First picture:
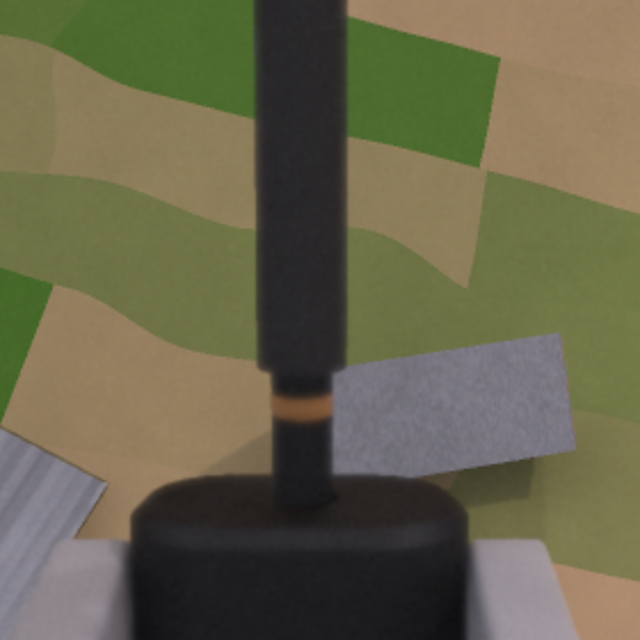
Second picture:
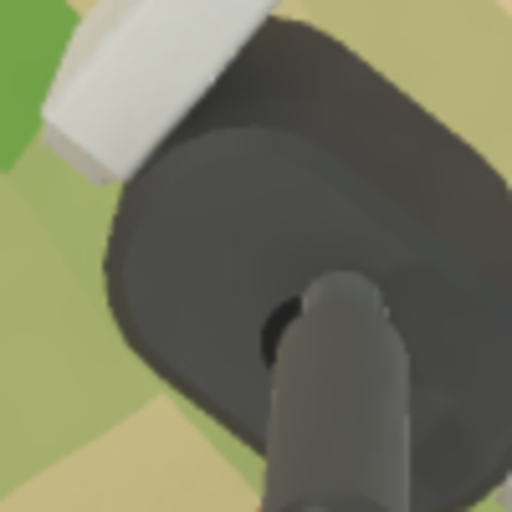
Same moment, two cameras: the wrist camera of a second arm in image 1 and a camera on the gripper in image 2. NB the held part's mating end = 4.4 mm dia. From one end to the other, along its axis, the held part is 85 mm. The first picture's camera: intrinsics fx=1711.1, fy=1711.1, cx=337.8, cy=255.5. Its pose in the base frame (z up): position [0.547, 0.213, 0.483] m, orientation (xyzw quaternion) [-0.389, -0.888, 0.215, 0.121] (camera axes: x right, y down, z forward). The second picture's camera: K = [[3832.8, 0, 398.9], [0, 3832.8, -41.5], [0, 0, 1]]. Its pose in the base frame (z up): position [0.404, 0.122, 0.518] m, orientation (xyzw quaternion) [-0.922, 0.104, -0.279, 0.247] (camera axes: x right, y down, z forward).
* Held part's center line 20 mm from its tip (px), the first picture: (301, 226)
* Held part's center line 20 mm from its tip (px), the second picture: (338, 426)
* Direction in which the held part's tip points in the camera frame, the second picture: [0.00, -0.18, 0.98]
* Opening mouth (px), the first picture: (305, 496)
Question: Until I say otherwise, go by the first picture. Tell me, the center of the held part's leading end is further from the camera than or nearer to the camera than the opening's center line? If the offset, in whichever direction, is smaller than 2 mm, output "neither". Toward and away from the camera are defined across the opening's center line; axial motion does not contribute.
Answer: Nearer
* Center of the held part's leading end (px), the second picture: (343, 310)
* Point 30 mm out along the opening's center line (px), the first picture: (304, 93)
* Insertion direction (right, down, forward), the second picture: [0.00, -0.18, 0.98]
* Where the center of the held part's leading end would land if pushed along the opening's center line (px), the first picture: (302, 508)
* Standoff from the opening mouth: 1 mm
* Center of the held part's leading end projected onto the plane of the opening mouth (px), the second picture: (343, 306)
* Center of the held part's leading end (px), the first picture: (302, 497)
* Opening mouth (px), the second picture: (308, 342)
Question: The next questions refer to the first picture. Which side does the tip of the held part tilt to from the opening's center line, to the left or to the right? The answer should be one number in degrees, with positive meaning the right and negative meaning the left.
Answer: 0
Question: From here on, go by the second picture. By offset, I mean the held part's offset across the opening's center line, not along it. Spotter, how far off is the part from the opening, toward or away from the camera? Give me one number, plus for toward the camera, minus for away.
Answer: +2 mm
